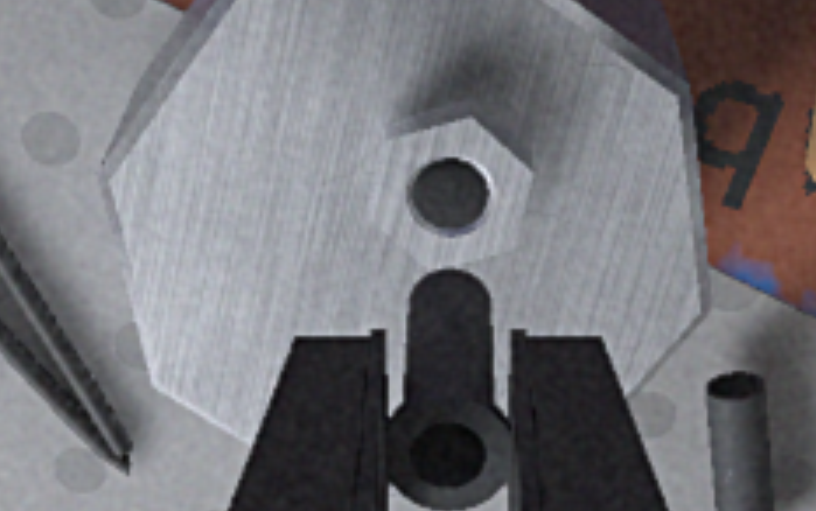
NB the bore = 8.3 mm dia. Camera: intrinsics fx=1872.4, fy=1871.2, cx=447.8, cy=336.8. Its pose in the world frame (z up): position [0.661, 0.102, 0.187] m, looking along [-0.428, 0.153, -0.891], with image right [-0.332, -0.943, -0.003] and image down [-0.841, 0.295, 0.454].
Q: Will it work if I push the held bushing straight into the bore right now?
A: Yes. It's lined up and straight, so guide it straight in.
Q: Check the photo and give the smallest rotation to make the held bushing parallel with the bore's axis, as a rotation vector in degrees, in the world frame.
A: [0, 0, 0]
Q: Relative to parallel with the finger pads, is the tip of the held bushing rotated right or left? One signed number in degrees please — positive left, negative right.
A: 0
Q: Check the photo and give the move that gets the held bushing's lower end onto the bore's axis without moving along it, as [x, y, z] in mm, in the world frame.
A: [0.0, 0.0, 0.0]
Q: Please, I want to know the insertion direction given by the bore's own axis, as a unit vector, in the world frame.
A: [0.00, 0.00, -1.00]
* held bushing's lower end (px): [449, 306]
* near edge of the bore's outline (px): [450, 159]
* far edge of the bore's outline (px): [450, 231]
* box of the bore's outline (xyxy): [411, 160, 489, 231]
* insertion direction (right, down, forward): [0.00, -0.45, 0.89]
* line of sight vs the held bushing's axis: 26°
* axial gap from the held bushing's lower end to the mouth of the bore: 27 mm
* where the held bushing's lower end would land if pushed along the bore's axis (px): [450, 196]
